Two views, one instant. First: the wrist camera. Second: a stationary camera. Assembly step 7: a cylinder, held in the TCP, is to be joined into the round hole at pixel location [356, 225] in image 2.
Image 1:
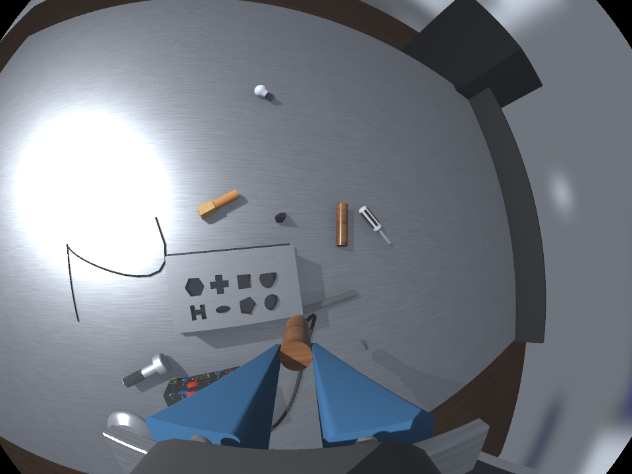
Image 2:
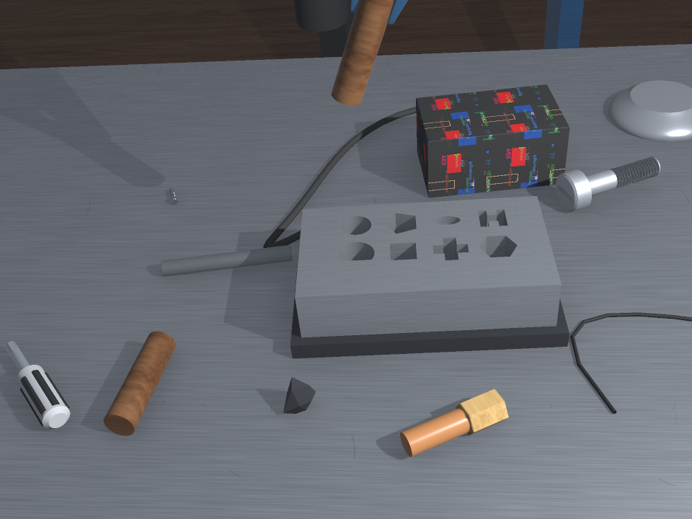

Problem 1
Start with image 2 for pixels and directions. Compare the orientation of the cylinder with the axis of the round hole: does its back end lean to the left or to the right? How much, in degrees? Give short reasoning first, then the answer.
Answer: Tip at (346, 97)
50 mm back along its center line: (369, 25)
If it were straight, that would be at (339, 22)
The difference has a component of 29.2 px to the right
At about 1.68 px/mm, that's 29.2 / 1.68 = 17.4 mm
Its back end leans asin(17.4 / 50) = 20° that way, so its tip points to the left
So: right, 20°
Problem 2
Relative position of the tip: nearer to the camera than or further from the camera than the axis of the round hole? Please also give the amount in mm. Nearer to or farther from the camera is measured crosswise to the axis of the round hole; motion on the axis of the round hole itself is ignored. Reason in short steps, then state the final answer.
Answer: Image 2: tip at (346, 97), round hole at (356, 225)
Image 1: tip at (297, 326), round hole at (272, 302)
Let g be the gap along the axis, d the offset away from image 2's camera, and s the offset to the right in image 2
s ≈ 0.8 mm
In image 2 it looks 81.3 mm out along the axis: 0.79 g + 0.61 d = 81.3
In image 1 it looks 11.7 mm across the axis (down is positive): 0.83 d + 0.56 s = 11.7
Solving: g = 92.4 mm, d = 13.6 mm
So: further, 13.6 mm
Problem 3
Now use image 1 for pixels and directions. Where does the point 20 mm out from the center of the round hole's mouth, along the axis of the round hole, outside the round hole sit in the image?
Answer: (276, 304)
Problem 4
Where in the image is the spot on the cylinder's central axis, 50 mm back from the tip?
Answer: (296, 344)
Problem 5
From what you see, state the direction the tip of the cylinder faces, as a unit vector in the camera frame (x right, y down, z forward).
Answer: [-0.05, 0.10, 0.99]
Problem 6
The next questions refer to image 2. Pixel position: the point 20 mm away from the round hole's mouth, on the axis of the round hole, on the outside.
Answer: (354, 202)
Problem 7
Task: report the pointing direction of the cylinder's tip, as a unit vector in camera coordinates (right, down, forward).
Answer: [-0.27, 0.74, 0.61]
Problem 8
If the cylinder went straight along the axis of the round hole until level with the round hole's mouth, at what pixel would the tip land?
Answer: (356, 213)
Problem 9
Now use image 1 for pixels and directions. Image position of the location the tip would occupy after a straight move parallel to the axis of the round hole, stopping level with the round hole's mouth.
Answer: (273, 312)
